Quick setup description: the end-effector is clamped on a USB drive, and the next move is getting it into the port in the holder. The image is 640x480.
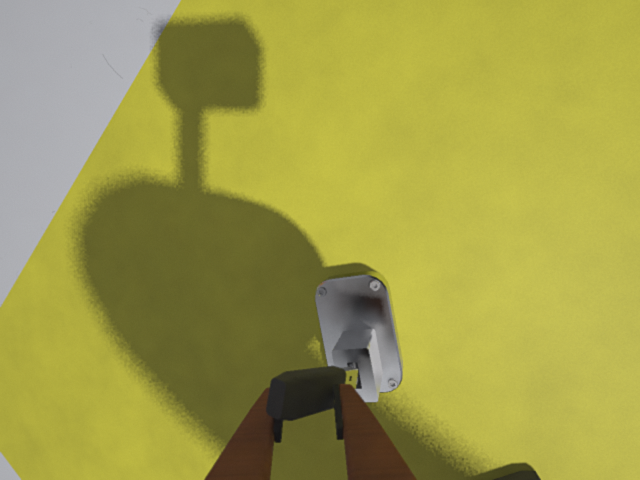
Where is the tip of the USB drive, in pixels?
(352, 382)

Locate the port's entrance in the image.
(354, 375)

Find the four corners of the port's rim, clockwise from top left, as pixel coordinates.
(346, 362), (357, 362), (362, 388), (351, 389)

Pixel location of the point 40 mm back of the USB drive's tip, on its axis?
(289, 395)

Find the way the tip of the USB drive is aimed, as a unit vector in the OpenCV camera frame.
[0.59, 0.23, 0.77]

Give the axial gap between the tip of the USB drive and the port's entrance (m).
0.005 m

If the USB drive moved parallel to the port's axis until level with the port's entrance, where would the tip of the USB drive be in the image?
(354, 375)

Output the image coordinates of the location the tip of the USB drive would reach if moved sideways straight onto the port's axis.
(352, 382)

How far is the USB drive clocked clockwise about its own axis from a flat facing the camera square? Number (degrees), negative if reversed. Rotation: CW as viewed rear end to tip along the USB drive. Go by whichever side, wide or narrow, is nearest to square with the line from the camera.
24

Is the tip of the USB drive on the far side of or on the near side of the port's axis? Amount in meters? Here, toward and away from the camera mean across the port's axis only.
0.000 m

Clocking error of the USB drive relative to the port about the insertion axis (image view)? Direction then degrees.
CW 12 deg

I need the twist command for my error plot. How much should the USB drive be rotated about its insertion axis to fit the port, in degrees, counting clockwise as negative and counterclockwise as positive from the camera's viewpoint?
12°

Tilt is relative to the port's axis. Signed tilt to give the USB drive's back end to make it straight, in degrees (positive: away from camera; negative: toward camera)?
+13°

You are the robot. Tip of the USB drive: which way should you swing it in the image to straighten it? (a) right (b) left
b

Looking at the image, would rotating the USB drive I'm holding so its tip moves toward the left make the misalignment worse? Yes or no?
No

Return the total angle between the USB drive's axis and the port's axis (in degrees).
29 deg
